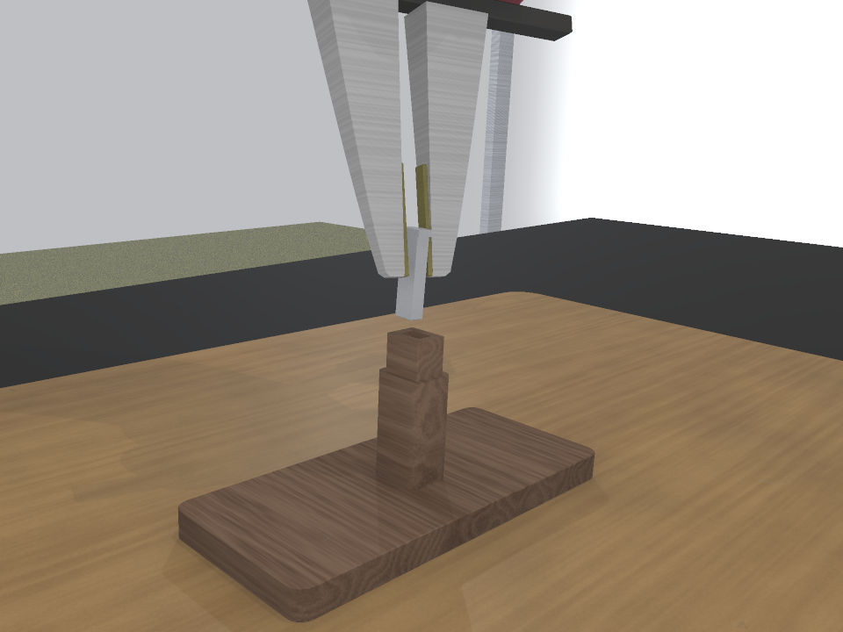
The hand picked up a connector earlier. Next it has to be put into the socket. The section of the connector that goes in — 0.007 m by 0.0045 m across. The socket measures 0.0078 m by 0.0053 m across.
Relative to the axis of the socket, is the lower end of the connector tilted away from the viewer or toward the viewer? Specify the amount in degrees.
Toward, 2 degrees
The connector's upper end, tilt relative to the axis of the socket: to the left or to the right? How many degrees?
Right, 2 degrees
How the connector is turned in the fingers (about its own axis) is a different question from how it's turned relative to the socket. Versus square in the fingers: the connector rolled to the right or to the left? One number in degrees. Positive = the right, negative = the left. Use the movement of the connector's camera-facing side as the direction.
11
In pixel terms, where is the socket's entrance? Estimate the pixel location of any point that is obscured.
(415, 334)
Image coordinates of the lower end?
(408, 317)
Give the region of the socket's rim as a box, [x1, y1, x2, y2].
[400, 330, 431, 339]
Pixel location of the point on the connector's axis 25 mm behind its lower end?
(415, 234)
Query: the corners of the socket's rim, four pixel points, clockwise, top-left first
(400, 333), (412, 330), (431, 336), (418, 339)
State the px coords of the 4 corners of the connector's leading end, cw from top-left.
(395, 316), (406, 314), (422, 319), (410, 320)
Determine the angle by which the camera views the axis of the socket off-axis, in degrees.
75 degrees
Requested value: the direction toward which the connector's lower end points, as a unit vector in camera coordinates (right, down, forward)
[-0.08, 0.98, 0.20]
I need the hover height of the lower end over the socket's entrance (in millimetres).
4.7 mm
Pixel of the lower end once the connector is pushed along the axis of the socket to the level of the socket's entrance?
(408, 333)
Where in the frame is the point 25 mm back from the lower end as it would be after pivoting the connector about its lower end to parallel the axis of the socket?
(412, 234)
